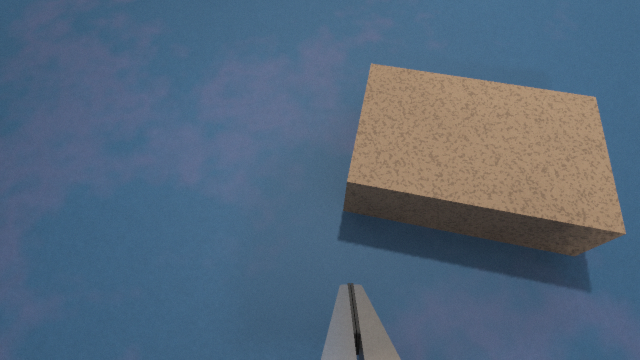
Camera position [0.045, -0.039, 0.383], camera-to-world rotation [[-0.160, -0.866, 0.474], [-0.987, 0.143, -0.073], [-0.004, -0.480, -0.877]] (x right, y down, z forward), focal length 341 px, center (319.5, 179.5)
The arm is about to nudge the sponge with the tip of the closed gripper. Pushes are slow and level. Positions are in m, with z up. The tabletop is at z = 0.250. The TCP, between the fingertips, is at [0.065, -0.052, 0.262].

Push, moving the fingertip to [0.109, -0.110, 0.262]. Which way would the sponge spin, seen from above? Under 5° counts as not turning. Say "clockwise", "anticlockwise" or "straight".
straight

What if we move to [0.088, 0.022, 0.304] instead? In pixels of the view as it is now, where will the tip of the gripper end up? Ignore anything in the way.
[54, 218]
